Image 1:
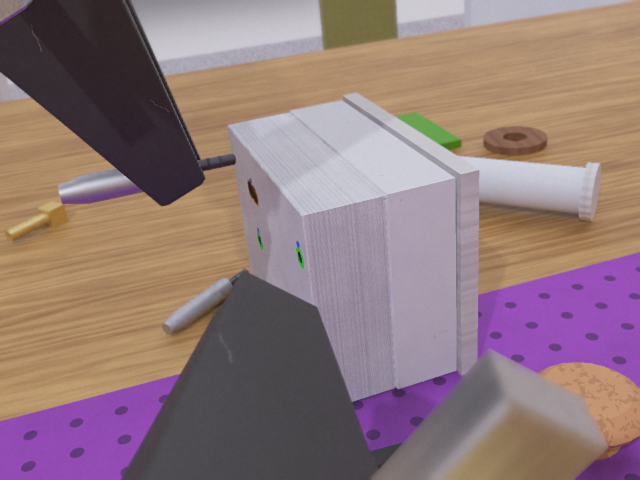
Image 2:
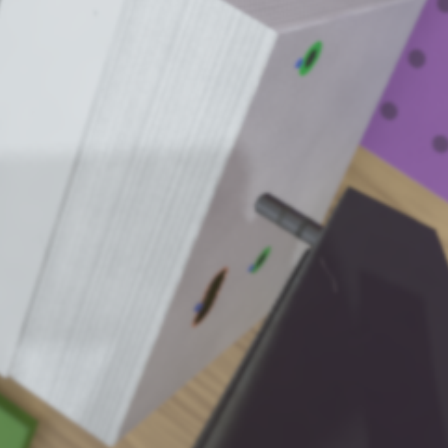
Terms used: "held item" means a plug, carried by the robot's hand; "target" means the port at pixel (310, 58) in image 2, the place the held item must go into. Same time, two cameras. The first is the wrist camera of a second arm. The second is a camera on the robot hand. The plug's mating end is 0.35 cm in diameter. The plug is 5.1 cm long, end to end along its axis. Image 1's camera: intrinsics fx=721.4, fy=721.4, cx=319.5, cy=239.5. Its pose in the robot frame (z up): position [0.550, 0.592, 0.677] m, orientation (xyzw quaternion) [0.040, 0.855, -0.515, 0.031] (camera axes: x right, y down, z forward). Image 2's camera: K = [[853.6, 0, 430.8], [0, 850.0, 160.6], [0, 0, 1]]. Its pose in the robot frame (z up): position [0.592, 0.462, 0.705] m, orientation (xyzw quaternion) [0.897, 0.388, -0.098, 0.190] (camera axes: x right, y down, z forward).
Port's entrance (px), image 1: (300, 257)
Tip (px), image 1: (235, 158)
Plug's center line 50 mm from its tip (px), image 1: (62, 194)
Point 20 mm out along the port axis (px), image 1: (238, 273)
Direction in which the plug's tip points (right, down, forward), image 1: [0.93, -0.23, 0.28]
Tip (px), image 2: (259, 200)
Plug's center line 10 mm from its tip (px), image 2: (314, 234)
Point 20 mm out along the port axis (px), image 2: (404, 113)
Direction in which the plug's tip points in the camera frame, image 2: [-0.85, -0.50, 0.17]
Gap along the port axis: 0.0133 m
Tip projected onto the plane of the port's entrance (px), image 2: (187, 155)
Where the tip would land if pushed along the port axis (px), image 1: (277, 149)

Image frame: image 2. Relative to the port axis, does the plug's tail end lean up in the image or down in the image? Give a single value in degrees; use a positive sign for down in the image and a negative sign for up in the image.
-1

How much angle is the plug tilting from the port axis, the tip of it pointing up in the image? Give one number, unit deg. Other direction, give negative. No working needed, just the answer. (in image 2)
-1

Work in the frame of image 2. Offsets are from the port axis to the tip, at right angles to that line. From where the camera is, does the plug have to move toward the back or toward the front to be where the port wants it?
back

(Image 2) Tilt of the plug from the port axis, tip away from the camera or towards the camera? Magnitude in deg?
Away, 1 degree

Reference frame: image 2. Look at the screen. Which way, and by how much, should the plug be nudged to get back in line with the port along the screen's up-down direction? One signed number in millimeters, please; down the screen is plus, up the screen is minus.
-24.1 mm

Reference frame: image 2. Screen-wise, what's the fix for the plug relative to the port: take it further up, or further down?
Take it further up on the screen.
